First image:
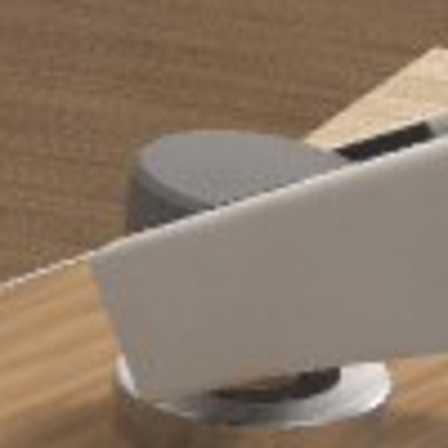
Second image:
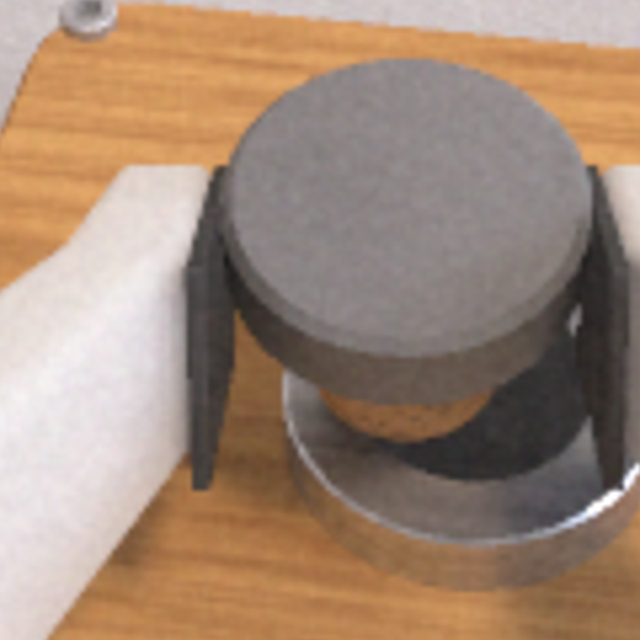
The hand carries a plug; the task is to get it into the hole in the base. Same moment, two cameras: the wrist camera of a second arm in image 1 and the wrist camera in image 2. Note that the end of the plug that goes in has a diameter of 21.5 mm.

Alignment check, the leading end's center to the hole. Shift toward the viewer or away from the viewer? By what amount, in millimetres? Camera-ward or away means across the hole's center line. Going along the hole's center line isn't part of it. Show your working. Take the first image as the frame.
The first image: leading end at (228, 358), hole at (252, 367)
The second image: leading end at (405, 356), hole at (472, 380)
Let g be the gap along the axis, d the offset away from the first image's camera, and s the offset to the right in the first image
s ≈ -3.0 mm
In the first image it looks 0.9 mm out along the axis: 0.93 g + 0.38 d = 0.9
In the second image it looks -6.1 mm across the axis (right is positive): 0.86 d + 0.52 s = -6.1
Solving: g = 3.1 mm, d = -5.3 mm
=> Away, 5.3 mm

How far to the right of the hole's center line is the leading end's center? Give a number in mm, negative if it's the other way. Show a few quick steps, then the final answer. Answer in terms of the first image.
Leading end at (228, 358), hole at (252, 367)
Gap along the axis ≈ 3.1 mm
Pushed straight in, it lands at (227, 382)
Its miss has a component of 24.7 px to the left
Scale that way ≈ 8.18 px/mm
Offset = 24.7 / 8.18 = 3.0 mm
=> -3.0

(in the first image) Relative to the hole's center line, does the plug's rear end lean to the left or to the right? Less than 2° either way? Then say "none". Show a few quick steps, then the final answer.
Leading end at (228, 358)
20 mm back along its center line: (255, 205)
If it were straight, that would be at (239, 200)
The difference has a component of 15.9 px to the right
At about 8.61 px/mm, that's 15.9 / 8.61 = 1.8 mm
Its rear end leans asin(1.8 / 20) = 5° that way, so its leading end points to the left
=> Right
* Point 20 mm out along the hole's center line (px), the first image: (264, 214)
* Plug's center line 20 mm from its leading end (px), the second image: (406, 221)
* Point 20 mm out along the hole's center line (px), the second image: (478, 230)
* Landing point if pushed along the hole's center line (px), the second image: (405, 378)

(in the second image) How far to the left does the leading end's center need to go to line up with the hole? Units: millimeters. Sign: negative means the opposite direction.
-6.1

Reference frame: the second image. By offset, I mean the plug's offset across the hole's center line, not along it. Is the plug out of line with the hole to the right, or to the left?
left

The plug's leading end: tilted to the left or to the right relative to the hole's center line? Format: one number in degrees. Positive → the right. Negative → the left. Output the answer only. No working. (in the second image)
0
